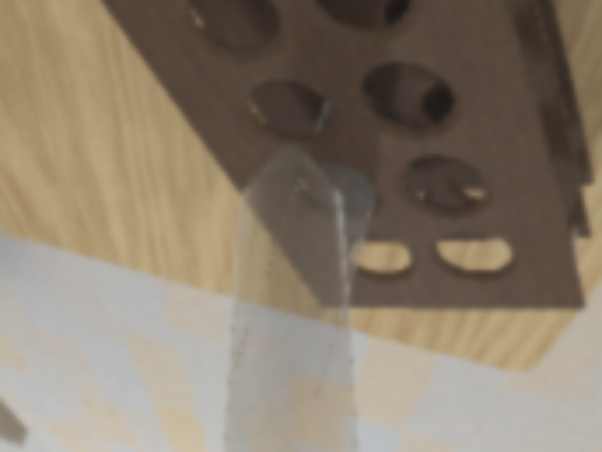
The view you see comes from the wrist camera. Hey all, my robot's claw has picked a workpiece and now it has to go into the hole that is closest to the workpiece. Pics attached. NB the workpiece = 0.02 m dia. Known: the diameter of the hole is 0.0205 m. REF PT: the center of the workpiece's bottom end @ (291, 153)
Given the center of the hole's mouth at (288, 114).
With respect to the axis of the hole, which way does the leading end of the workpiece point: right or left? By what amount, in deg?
left, 11.4 degrees
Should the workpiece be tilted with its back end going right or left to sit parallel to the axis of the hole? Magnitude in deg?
left, 11.4 degrees
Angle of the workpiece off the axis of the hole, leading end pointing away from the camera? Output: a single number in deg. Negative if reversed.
+18.6
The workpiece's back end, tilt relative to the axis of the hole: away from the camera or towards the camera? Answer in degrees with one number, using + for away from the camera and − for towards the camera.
-18.6
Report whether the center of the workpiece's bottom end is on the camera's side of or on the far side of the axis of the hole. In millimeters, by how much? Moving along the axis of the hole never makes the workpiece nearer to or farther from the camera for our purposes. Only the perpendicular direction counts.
camera's side, 3.5 mm
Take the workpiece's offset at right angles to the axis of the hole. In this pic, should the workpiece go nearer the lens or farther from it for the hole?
Farther
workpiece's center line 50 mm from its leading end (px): (291, 327)
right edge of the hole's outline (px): (330, 129)
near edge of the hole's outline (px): (298, 86)
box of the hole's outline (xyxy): [246, 81, 331, 143]
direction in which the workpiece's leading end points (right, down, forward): [0.00, -0.66, 0.75]
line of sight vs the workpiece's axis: 35.8 degrees
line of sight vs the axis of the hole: 50.0 degrees
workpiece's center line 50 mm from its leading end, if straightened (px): (216, 357)
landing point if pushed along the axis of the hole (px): (306, 110)
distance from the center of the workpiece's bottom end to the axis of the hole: 5.0 mm
